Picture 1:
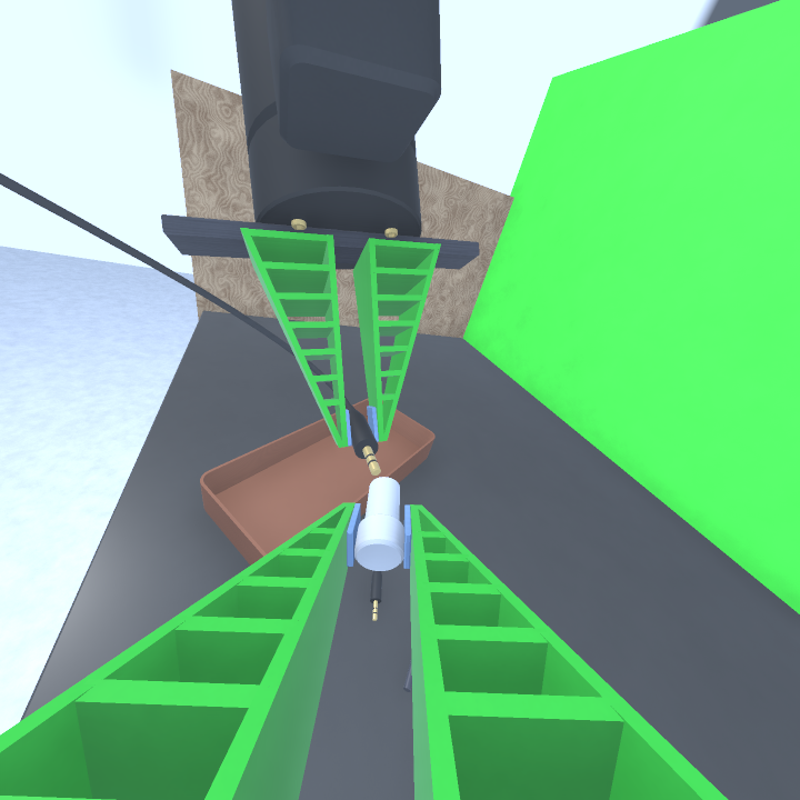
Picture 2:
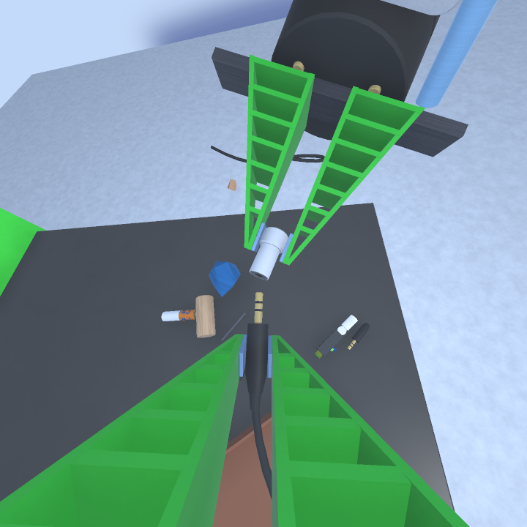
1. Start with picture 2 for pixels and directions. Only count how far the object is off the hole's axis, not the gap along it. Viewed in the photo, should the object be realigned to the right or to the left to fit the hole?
Left
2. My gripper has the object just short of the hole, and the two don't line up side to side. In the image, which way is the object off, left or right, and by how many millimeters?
Right, 3.4 mm
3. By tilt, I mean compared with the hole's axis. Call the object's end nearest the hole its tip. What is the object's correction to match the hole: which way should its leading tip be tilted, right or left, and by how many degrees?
Right, 21 degrees
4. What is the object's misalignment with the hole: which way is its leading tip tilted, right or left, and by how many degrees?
Left, 21 degrees
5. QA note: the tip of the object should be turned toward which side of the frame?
Right
